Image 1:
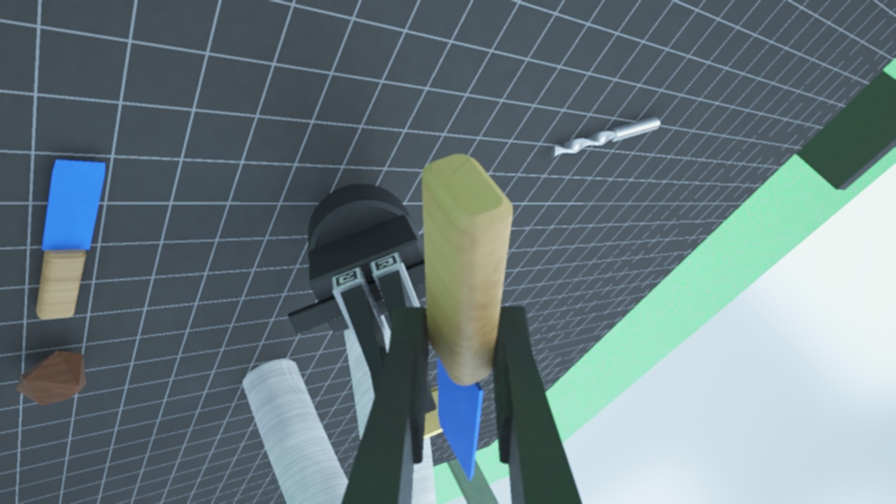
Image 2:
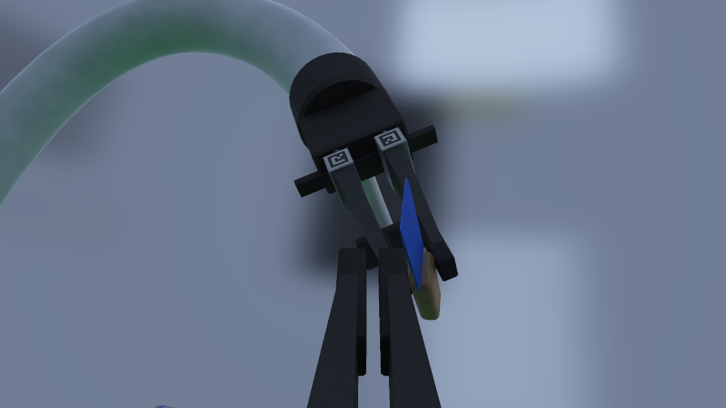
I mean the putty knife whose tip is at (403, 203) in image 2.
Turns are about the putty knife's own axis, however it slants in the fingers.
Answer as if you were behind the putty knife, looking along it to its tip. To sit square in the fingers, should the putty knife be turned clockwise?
Yes
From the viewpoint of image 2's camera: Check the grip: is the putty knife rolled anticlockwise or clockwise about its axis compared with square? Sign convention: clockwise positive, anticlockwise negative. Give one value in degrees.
28
